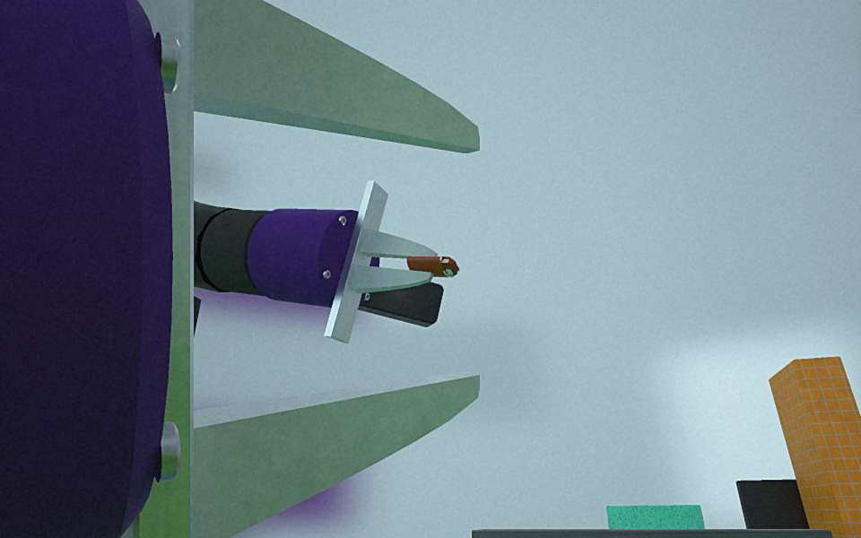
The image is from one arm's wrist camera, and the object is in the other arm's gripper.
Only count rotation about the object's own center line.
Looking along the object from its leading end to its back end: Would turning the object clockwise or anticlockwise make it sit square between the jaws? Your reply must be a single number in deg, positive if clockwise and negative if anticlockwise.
-27

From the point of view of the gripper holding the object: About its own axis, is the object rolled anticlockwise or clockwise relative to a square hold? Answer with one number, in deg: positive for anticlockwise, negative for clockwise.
27

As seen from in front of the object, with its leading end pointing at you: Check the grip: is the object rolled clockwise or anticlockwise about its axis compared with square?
clockwise

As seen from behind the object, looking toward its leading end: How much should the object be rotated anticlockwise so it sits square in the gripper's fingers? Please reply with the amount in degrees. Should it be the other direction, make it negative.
-27
